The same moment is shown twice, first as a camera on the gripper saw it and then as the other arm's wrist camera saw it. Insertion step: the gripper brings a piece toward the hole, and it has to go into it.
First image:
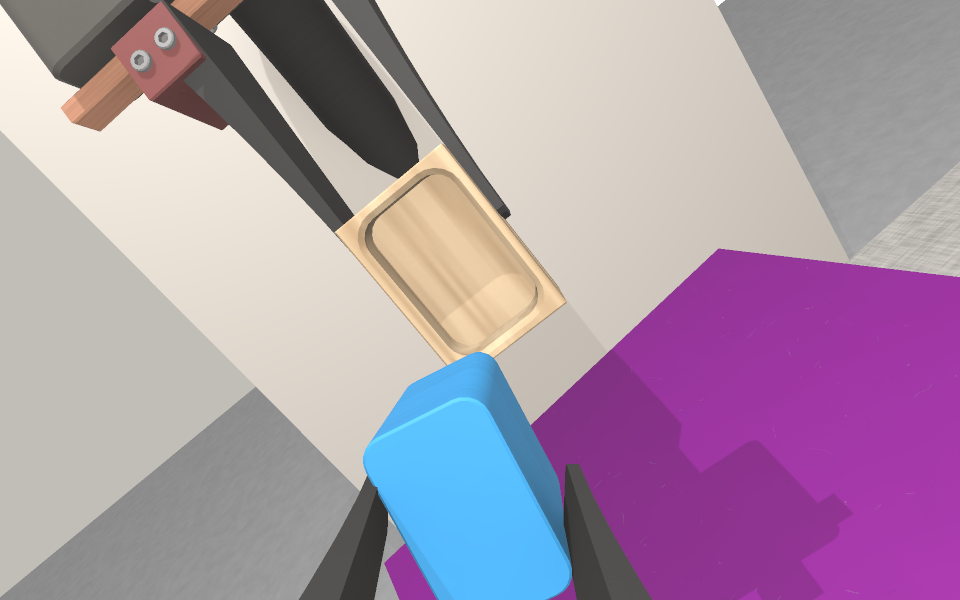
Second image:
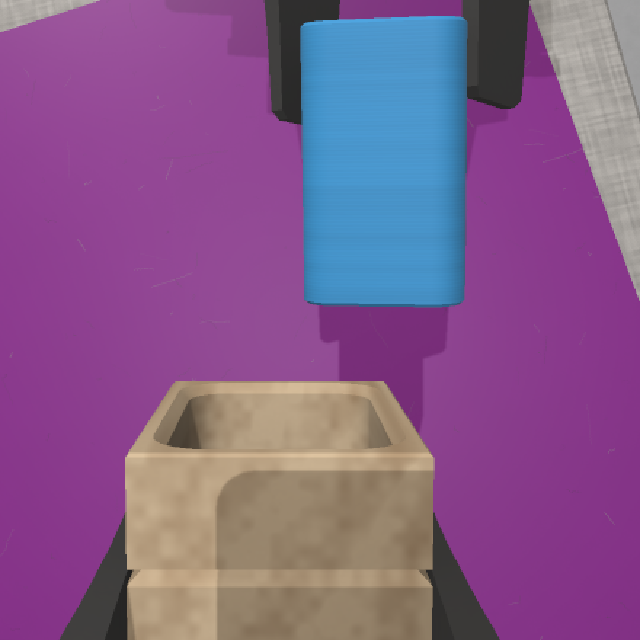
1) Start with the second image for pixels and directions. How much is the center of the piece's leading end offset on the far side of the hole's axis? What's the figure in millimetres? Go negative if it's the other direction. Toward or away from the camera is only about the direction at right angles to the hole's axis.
33.9
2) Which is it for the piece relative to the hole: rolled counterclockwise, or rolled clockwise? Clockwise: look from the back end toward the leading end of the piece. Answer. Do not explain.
clockwise
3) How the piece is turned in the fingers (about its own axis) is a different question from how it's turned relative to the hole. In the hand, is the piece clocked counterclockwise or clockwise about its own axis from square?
counterclockwise
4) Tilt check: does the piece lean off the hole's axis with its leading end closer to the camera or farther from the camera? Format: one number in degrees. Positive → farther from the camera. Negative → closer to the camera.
5
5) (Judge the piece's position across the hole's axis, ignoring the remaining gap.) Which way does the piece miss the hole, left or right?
right
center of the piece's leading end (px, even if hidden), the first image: (481, 441)
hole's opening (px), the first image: (451, 267)
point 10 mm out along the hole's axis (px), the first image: (448, 274)
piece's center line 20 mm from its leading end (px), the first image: (475, 475)
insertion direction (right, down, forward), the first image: [0.02, -0.20, 0.98]
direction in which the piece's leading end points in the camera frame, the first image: [0.06, -0.13, 0.99]
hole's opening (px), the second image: (279, 410)
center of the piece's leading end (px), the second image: (390, 287)
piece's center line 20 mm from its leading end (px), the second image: (390, 158)
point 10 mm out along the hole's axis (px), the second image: (279, 330)
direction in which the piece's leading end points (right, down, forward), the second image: [0.02, 0.99, 0.15]
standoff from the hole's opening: 13.1 mm
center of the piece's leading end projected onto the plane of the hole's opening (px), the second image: (390, 370)
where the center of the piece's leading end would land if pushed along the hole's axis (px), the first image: (482, 420)
